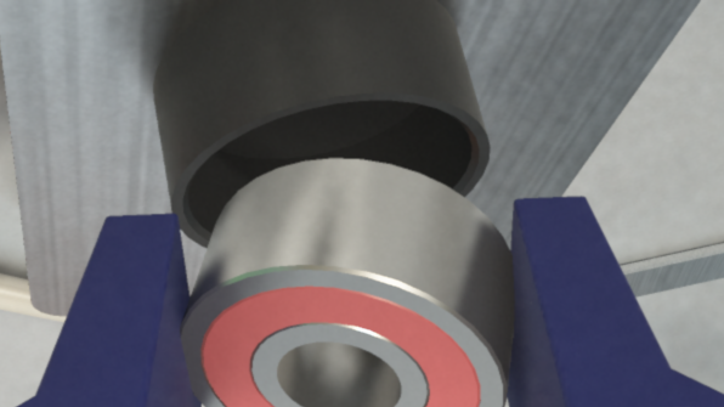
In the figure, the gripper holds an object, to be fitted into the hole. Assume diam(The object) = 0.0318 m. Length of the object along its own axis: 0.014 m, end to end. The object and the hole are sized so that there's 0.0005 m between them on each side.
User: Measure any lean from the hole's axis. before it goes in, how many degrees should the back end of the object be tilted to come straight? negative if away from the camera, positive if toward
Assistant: -21°
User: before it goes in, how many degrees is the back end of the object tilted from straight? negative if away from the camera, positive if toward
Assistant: +21°
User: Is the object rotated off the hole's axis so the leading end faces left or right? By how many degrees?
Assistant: right, 19°
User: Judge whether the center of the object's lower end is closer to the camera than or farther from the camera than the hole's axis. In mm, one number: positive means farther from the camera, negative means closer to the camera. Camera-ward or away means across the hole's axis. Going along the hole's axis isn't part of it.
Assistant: -7
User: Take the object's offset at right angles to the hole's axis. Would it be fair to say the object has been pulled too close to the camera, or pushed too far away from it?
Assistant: pulled
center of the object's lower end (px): (362, 275)
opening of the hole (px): (332, 187)
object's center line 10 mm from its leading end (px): (346, 350)
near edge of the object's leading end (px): (356, 159)
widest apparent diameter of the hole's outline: 289 px
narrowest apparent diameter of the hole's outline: 138 px
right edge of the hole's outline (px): (473, 155)
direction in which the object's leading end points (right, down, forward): [0.17, -0.74, 0.65]
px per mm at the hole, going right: 8.8
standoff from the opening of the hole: 15 mm
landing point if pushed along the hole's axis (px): (334, 154)
